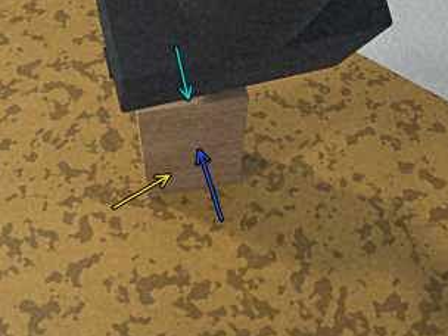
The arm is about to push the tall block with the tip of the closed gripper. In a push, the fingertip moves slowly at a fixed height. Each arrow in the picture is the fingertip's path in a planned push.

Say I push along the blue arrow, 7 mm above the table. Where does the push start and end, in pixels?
From (221, 220) to (199, 150)

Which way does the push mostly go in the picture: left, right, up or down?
up

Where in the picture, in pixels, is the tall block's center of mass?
(189, 131)

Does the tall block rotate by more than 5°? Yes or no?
Yes
